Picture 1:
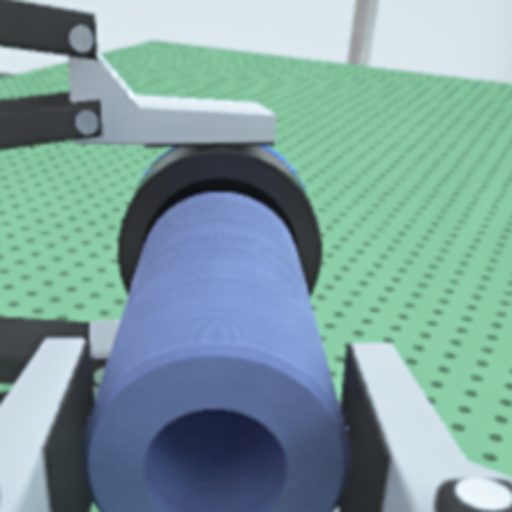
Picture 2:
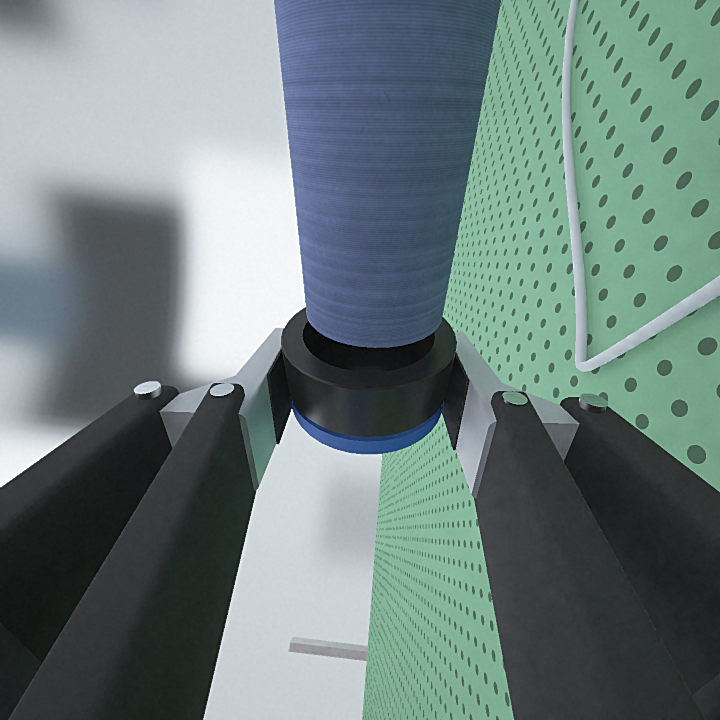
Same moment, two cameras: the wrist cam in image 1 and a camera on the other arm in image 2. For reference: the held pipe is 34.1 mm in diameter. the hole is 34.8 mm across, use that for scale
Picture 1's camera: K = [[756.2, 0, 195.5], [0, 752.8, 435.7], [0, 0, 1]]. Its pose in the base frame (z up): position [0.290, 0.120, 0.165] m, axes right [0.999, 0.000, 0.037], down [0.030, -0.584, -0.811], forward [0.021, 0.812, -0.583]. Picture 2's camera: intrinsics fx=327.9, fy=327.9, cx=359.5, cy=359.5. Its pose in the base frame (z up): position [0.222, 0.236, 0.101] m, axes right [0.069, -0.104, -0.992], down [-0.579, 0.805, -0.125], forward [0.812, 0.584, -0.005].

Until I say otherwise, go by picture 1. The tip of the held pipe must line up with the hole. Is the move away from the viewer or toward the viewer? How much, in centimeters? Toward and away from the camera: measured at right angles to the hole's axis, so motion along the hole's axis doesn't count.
Toward, 0.13 cm
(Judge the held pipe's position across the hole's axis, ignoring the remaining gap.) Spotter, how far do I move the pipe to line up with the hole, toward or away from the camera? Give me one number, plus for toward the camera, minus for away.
+1.3 mm
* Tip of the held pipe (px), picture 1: (219, 272)
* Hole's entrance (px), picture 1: (219, 258)
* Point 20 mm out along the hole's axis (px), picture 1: (218, 287)
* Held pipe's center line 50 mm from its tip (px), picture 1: (217, 371)
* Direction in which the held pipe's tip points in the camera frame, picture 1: [0.03, -0.50, 0.86]
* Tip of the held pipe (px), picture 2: (374, 308)
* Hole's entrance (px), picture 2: (368, 330)
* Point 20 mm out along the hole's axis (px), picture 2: (370, 256)
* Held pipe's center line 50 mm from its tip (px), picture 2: (385, 32)
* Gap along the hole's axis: 0.65 cm
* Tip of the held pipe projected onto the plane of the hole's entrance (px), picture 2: (373, 330)
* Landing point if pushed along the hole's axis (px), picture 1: (219, 263)
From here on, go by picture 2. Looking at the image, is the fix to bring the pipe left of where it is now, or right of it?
The fix is to bring it left.
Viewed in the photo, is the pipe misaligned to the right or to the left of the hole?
Right
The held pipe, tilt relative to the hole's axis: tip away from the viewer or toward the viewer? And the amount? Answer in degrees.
0°
